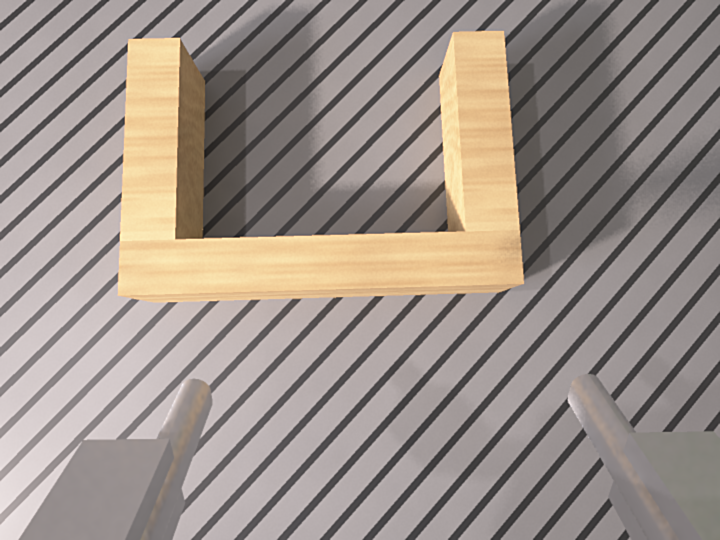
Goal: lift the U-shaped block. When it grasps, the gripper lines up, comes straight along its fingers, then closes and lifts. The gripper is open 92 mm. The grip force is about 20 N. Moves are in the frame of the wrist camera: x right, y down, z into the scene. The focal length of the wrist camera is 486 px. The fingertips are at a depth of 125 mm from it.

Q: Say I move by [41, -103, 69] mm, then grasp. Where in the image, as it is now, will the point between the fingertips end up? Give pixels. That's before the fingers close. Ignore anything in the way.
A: [482, 90]

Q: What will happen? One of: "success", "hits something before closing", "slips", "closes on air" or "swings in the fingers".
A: closes on air

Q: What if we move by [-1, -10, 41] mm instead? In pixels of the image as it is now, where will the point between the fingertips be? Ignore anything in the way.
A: [379, 332]

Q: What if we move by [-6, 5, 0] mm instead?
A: [368, 412]

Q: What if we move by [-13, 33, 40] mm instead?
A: [343, 460]

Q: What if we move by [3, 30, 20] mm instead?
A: [397, 474]

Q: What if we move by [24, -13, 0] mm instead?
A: [483, 341]

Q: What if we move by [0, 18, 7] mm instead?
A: [389, 451]

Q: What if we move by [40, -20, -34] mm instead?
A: [617, 329]
